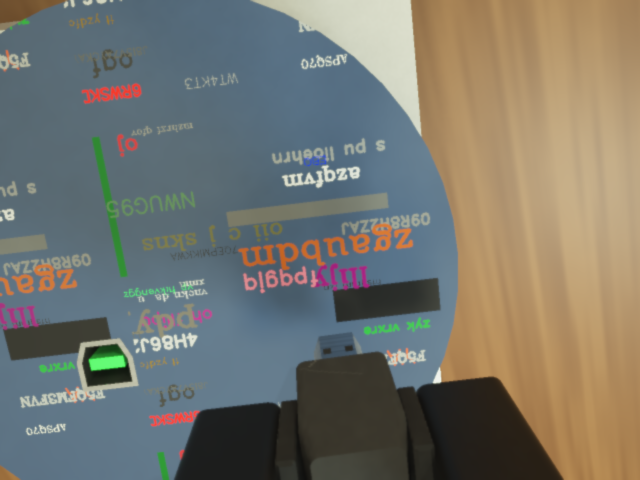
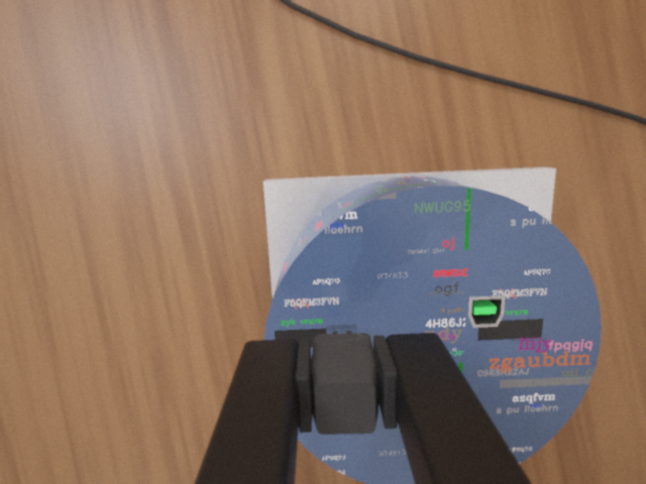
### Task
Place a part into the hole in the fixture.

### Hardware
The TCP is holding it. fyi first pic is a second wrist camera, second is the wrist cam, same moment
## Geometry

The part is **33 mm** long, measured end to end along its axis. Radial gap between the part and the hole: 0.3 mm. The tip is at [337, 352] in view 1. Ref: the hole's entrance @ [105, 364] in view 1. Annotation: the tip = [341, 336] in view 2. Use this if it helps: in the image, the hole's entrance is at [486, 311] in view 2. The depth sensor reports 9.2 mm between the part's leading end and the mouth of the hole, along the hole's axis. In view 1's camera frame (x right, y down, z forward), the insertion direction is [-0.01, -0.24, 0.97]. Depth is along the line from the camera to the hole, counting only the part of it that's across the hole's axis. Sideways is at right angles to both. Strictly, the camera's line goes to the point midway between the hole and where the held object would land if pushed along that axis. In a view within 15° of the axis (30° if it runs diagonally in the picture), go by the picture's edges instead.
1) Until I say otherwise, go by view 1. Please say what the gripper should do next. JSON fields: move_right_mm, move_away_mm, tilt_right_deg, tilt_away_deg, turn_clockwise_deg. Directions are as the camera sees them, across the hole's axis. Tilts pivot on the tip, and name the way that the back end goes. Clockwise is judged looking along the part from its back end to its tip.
{"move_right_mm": -37.9, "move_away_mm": 20.6, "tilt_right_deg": -4, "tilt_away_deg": -3, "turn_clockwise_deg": 0}
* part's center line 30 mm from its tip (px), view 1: [358, 469]
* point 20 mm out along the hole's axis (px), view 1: [63, 421]
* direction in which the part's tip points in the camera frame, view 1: [-0.06, -0.31, 0.95]
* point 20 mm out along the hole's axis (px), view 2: [520, 345]
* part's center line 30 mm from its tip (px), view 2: [344, 398]
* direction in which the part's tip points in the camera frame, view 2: [0.03, -0.16, 0.99]
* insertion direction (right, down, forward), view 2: [-0.01, -0.24, 0.97]
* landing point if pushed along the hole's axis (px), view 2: [340, 321]
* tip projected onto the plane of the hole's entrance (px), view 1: [335, 332]
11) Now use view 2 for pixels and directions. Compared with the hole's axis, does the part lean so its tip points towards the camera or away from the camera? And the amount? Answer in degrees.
away, 5°
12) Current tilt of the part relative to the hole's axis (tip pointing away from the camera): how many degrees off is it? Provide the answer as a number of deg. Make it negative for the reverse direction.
5
